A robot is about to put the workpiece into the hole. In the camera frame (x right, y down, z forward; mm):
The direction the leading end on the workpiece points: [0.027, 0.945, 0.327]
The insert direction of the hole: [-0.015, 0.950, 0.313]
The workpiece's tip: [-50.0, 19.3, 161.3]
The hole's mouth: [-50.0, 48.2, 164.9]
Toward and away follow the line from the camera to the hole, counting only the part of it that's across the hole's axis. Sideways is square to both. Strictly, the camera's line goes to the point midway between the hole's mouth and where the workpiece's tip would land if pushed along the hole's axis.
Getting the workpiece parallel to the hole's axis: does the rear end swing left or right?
Right
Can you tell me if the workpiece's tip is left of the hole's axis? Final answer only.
No
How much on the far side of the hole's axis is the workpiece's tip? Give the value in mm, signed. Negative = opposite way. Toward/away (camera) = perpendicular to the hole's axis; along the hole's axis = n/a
5.5
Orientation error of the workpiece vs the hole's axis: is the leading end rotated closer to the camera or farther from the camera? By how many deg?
0°
